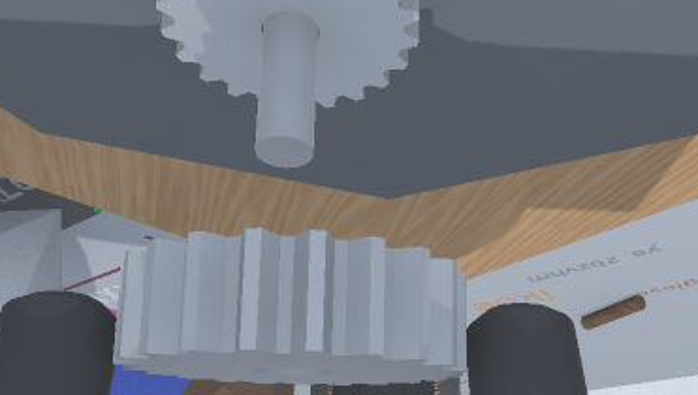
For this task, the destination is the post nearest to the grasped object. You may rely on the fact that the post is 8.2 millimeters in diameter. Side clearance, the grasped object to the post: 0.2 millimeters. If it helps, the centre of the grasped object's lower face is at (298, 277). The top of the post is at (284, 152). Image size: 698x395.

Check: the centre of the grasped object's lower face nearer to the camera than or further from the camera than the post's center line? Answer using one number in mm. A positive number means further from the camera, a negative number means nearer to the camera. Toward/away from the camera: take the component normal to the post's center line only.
-10.7
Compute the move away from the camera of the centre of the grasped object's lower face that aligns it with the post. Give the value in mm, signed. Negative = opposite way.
10.7
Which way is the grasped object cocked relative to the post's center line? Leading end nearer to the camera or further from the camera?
Nearer
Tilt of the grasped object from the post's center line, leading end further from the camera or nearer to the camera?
Nearer
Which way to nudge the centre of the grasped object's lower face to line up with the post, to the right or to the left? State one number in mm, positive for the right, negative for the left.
-2.5
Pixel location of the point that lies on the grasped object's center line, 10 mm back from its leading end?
(294, 362)
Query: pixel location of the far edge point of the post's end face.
(283, 167)
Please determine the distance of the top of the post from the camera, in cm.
10.6 cm
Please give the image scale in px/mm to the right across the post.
7.1
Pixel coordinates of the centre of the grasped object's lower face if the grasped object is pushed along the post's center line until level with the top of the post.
(305, 109)
